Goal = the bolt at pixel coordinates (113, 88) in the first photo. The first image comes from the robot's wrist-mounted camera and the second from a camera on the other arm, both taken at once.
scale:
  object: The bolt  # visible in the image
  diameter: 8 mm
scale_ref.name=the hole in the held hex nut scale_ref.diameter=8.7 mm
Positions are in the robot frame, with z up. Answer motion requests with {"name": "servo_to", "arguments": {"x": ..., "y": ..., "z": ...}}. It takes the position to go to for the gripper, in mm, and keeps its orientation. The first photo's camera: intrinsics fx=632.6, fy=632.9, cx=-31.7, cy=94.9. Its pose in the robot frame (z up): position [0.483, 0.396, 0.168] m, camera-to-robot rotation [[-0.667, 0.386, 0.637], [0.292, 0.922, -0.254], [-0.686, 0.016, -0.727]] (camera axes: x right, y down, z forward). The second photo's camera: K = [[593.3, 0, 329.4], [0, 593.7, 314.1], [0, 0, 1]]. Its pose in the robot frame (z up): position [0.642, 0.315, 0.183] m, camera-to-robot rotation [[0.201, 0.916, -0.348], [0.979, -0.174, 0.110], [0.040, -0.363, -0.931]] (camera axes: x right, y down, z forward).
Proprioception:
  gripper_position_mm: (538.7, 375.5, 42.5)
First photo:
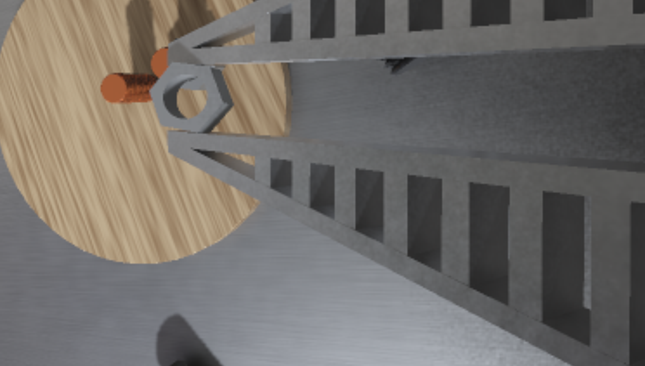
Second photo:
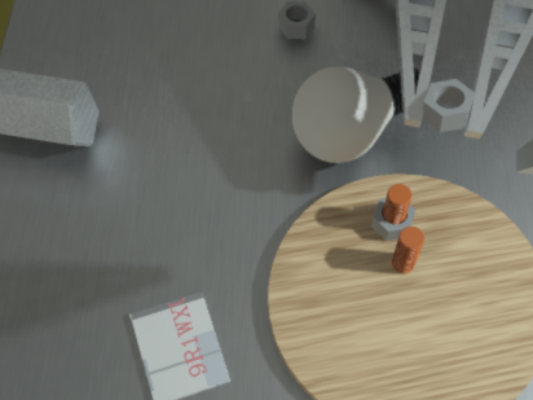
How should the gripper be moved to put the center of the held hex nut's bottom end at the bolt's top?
{"name": "servo_to", "arguments": {"x": 566.4, "y": 361.4, "z": 22.8}}
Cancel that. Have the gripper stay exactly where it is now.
{"name": "servo_to", "arguments": {"x": 538.7, "y": 375.5, "z": 42.5}}
